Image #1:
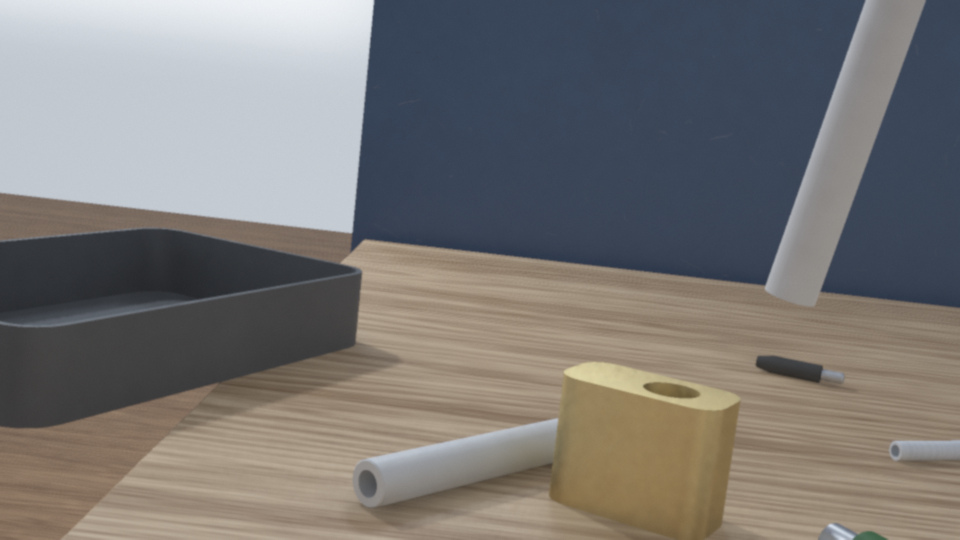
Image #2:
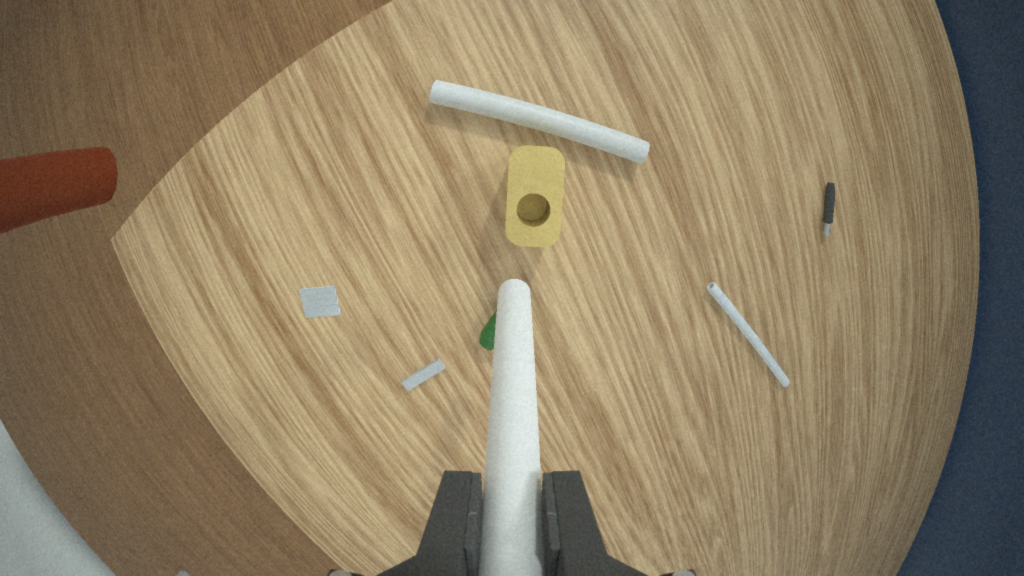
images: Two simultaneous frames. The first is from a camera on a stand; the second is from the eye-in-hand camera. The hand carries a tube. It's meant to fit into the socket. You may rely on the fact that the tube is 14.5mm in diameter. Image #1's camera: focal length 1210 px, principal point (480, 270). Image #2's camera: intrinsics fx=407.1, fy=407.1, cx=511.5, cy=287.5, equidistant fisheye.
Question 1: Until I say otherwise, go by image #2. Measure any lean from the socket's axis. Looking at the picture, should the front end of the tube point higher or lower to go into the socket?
lower
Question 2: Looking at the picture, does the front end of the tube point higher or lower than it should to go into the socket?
higher
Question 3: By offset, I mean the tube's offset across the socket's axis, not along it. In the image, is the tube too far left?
Yes
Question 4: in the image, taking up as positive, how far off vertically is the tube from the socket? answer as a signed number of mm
-34 mm
